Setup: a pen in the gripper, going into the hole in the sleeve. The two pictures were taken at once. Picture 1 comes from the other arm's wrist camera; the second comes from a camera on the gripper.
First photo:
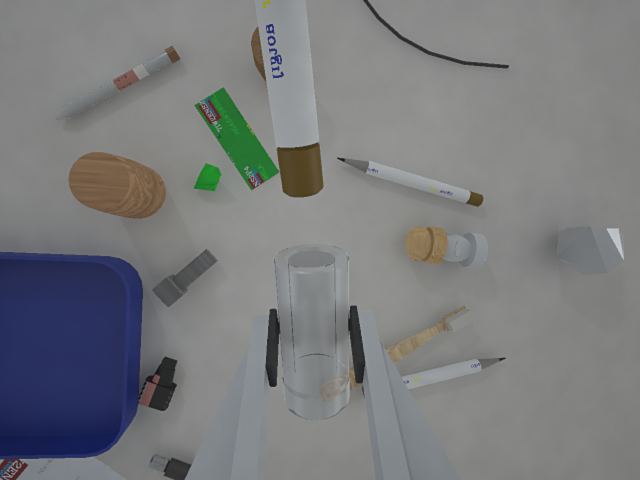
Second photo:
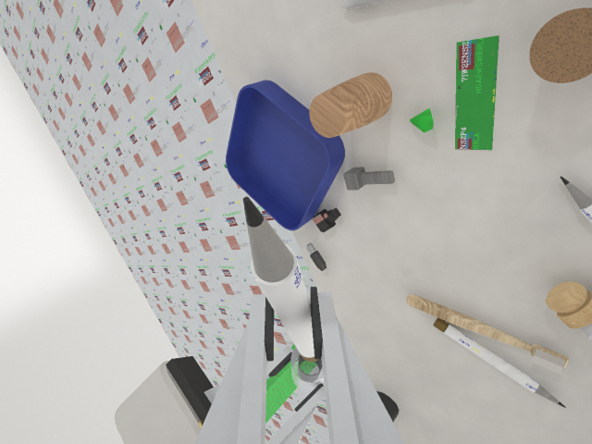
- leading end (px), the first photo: (303, 191)
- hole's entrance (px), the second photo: (310, 360)
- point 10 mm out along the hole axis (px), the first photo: (310, 221)
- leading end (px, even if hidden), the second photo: (311, 350)
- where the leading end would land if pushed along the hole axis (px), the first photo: (306, 255)
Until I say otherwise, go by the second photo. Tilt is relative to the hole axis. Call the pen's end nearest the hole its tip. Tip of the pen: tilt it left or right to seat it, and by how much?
Left by 6.9°
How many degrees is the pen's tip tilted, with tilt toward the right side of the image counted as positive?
6.9°
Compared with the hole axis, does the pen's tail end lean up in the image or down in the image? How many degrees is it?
down, 0.3°
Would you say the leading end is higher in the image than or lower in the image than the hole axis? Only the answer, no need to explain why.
higher
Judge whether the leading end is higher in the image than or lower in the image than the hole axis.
higher
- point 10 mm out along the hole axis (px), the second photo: (311, 357)
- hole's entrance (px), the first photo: (311, 256)
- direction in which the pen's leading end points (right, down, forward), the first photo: [0.11, 0.90, 0.43]
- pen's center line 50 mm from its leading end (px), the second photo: (299, 322)
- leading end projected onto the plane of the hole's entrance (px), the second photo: (310, 357)
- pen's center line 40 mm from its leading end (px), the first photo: (281, 15)
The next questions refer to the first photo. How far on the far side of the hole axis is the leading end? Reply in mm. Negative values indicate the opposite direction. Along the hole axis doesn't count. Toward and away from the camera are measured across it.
+1
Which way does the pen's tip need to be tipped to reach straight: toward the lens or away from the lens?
Toward the lens, by 5.4°.
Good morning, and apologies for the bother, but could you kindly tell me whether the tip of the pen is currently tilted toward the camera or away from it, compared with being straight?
Away
